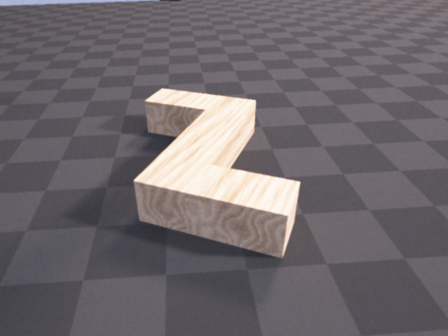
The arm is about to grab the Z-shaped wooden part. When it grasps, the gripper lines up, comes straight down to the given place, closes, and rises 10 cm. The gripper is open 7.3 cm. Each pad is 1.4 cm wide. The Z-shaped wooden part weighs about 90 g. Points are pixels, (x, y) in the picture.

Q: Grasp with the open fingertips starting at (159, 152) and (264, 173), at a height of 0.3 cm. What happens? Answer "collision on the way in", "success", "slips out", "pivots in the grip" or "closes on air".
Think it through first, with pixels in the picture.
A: Way in: clear.
The fingers overlap it by 2.2 cm from their tips.
Width at the pads: 2.7 cm
Once gripped, the pads press on it head-on.
Weight: about 90 g
Center of mass: (206, 151), 0.3 cm horizontally from the middle of where it's gripped
The pads can hold that.
Answer: success
